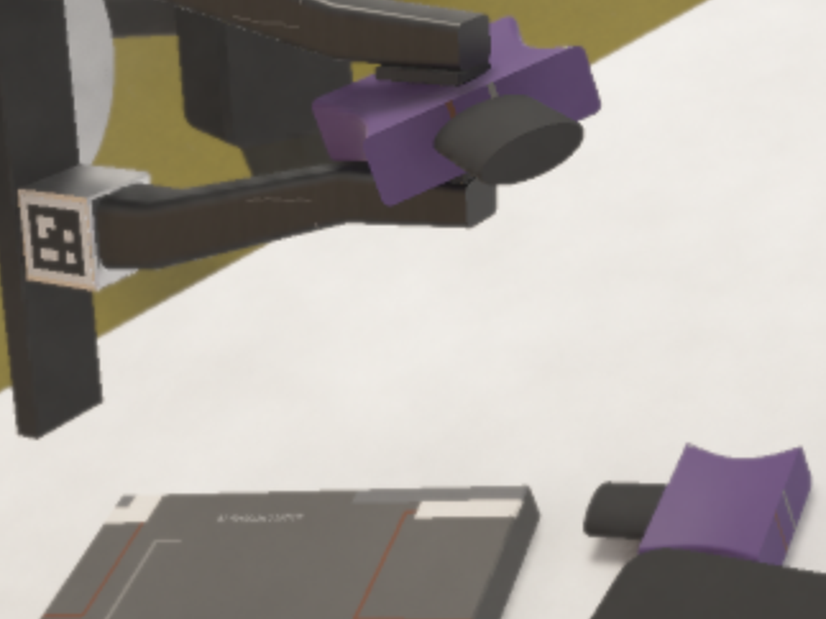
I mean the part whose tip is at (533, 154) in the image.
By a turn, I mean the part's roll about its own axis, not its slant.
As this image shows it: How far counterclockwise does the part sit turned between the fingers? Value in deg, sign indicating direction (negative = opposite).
16.2
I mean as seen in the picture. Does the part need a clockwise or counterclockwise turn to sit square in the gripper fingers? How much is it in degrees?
16.2° clockwise
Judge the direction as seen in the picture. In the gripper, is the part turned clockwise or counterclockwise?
Counterclockwise
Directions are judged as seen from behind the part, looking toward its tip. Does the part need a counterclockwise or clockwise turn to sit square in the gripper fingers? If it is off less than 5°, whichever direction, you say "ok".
Counterclockwise
